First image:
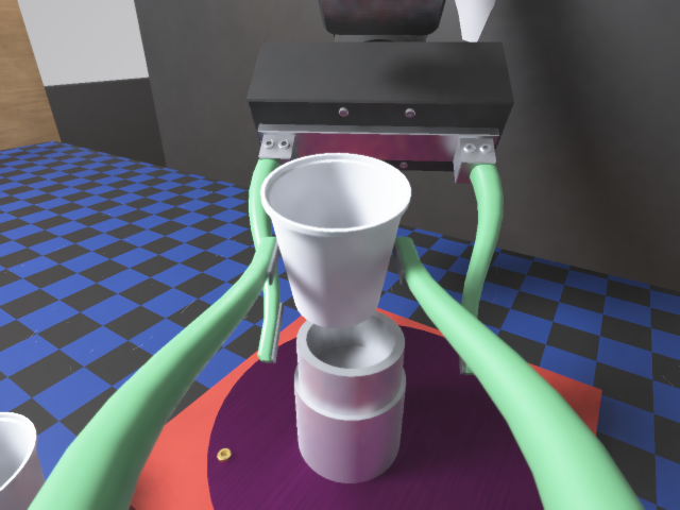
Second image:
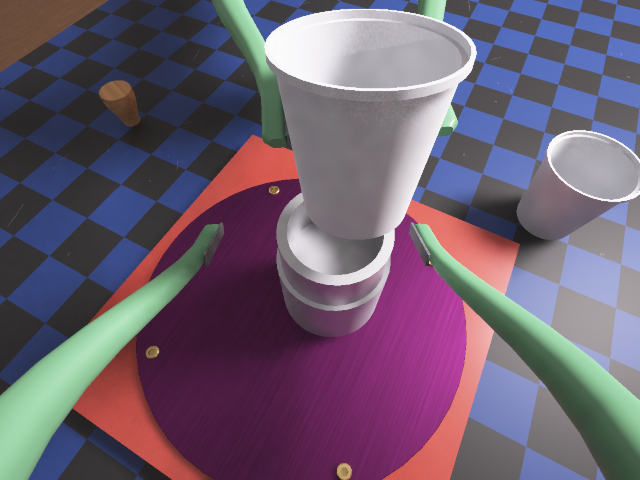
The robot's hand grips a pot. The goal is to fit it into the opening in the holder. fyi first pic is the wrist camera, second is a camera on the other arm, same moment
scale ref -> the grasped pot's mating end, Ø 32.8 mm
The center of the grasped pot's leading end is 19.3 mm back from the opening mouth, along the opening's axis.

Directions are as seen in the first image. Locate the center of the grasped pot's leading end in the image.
[337, 295]
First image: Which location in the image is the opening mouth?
[350, 337]
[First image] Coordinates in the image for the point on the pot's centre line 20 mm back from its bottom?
[336, 256]
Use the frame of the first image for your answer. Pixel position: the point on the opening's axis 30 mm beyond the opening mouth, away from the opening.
[351, 274]
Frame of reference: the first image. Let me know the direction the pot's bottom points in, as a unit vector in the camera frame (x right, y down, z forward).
[0.00, 0.77, 0.64]
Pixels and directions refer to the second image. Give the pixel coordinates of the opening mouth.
[335, 230]
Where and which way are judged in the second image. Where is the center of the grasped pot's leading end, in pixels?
[355, 202]
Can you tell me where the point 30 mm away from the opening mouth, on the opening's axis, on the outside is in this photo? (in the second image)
[339, 178]
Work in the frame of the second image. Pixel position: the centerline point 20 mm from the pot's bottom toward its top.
[359, 150]
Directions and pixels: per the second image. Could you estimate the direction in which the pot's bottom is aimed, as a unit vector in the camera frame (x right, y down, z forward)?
[0.01, 0.67, 0.75]
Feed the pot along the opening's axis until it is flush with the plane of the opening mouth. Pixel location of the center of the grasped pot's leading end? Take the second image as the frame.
[350, 232]
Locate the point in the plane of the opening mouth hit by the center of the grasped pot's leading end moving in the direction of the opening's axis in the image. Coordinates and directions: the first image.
[337, 335]
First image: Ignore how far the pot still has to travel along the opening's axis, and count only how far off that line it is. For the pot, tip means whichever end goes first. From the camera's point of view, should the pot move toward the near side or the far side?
Toward the near side.
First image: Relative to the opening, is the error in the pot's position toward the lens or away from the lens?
Away from the lens
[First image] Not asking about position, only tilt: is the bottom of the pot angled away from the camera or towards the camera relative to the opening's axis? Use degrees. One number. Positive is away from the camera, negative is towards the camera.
+12
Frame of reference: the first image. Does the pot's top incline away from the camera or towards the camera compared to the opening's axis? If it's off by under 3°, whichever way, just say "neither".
Towards
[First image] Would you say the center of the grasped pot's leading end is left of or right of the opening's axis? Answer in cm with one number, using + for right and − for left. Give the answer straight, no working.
-0.56
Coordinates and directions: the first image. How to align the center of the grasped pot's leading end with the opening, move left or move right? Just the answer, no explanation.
Right
